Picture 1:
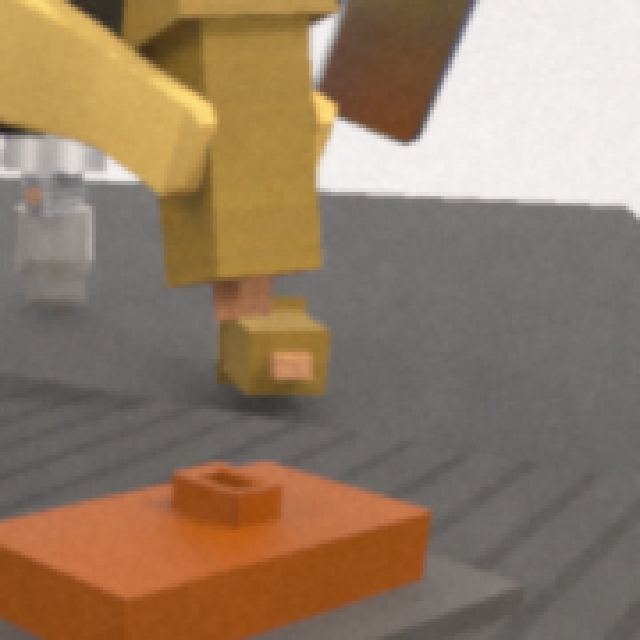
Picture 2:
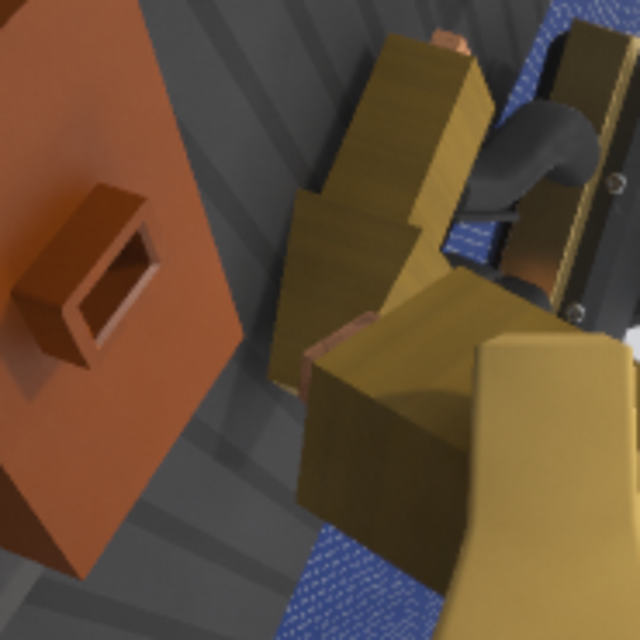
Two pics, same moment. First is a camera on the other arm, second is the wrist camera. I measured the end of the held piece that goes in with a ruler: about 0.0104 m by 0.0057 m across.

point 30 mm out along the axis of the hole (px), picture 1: (239, 291)
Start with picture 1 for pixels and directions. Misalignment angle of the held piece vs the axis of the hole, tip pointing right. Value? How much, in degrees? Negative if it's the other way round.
8
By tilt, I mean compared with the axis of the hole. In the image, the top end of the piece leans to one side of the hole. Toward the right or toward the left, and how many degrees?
Toward the left, 8°
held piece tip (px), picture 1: (243, 318)
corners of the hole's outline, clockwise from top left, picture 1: (191, 473), (218, 467), (264, 482), (237, 488)
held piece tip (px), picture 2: (333, 352)
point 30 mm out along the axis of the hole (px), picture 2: (375, 373)
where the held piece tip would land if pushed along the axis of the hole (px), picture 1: (233, 475)
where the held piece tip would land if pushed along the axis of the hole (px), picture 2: (113, 276)
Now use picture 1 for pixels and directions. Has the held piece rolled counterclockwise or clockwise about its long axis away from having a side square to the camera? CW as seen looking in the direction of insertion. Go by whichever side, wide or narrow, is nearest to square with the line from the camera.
counterclockwise
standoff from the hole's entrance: 25.7 mm
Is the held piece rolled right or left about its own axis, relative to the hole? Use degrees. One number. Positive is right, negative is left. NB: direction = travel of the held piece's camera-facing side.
-22
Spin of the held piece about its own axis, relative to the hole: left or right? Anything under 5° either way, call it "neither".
left
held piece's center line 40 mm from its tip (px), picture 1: (225, 38)
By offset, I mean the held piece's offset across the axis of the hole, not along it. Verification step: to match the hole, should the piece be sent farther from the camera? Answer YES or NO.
NO
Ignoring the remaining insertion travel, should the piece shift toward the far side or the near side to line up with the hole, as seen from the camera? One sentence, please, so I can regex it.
It should shift toward the near side.
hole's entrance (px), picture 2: (121, 284)
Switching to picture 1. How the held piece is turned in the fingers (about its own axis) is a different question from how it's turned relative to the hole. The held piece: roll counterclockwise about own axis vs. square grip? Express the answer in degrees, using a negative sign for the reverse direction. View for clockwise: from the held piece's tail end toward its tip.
-25
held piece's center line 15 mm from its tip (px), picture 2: (453, 423)
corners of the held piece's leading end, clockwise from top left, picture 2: (303, 352), (367, 311), (361, 352), (298, 395)
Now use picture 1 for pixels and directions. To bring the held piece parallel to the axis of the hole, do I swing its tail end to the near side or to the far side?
near side
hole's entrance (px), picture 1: (227, 478)
